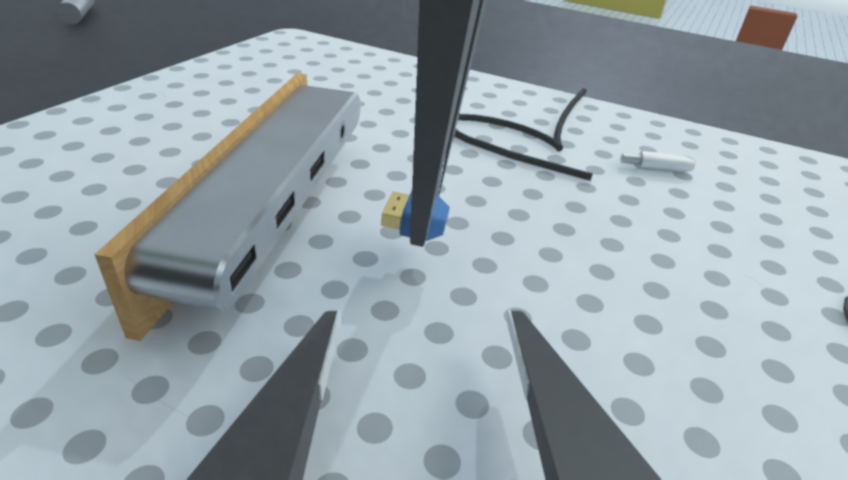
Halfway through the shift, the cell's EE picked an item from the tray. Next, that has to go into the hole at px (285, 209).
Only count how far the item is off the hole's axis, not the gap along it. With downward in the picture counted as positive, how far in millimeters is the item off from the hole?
-7.2 mm
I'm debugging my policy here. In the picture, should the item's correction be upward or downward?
Downward
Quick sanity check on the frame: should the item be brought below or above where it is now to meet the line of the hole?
Below
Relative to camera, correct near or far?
Near
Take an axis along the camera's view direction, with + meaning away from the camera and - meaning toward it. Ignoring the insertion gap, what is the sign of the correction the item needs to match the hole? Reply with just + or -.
-
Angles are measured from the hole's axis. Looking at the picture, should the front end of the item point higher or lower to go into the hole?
lower
